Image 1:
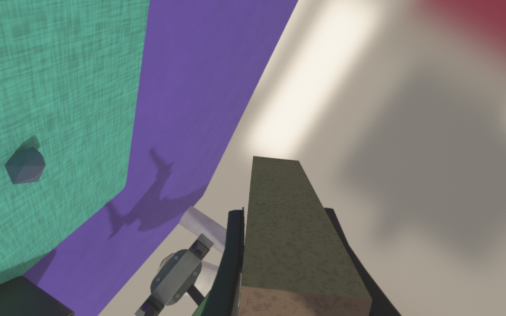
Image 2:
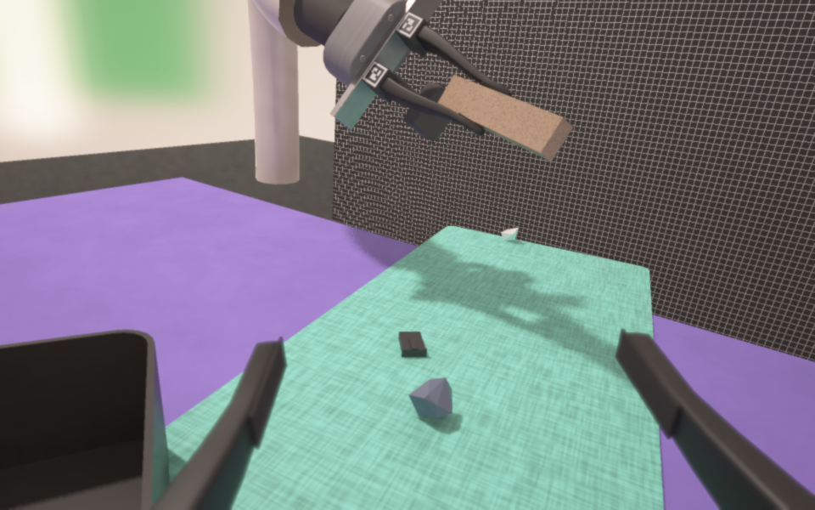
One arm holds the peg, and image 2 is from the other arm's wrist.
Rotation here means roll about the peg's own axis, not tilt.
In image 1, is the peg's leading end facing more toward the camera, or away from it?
Away
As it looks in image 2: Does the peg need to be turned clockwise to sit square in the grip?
Yes
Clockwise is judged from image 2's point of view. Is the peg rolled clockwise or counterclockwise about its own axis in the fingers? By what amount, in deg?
7° counterclockwise
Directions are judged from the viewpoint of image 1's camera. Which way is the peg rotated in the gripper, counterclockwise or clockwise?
Clockwise
